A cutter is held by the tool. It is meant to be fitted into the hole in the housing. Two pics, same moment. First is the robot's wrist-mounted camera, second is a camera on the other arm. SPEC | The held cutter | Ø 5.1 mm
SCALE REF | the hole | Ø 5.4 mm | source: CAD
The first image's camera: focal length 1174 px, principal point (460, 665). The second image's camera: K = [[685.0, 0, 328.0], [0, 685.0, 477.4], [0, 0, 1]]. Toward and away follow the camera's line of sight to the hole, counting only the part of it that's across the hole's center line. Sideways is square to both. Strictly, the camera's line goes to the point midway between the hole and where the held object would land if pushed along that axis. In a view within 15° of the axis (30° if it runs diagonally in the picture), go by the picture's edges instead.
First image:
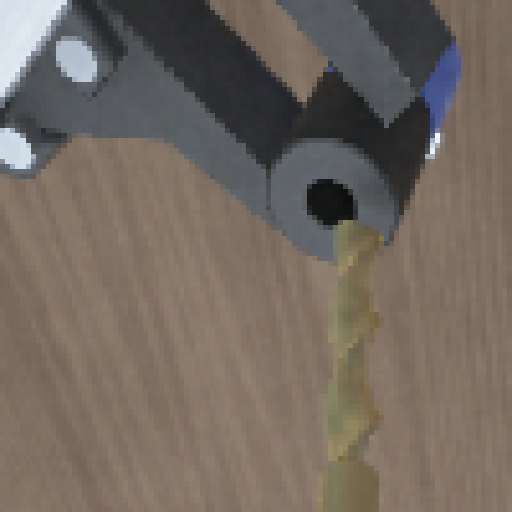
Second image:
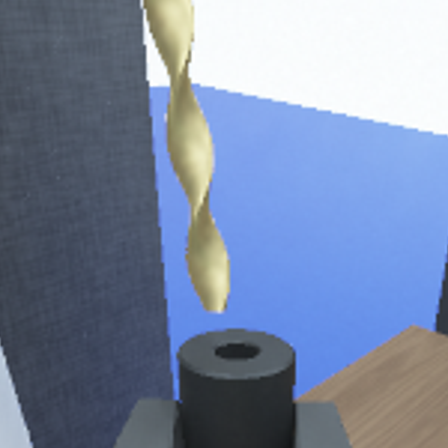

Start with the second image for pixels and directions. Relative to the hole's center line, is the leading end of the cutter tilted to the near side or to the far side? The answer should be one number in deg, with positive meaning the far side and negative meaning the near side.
-11.5
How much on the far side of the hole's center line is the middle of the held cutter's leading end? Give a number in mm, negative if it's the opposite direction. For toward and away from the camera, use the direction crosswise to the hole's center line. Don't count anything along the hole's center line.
3.2
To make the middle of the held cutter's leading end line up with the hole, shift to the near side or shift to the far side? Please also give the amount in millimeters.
near side, 3.2 mm
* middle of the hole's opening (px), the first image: (331, 205)
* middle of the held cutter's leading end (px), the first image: (359, 233)
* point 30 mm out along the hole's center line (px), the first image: (242, 389)
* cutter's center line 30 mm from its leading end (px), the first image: (351, 441)
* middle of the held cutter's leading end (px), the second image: (215, 309)
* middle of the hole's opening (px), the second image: (236, 350)
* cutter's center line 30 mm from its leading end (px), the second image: (170, 18)
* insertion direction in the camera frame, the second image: [-0.05, 0.83, 0.56]
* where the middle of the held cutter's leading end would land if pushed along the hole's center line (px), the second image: (216, 339)
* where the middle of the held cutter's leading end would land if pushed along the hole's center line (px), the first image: (368, 212)
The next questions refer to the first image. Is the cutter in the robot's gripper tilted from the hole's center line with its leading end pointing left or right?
left
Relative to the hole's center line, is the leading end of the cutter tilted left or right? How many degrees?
left, 12.7°
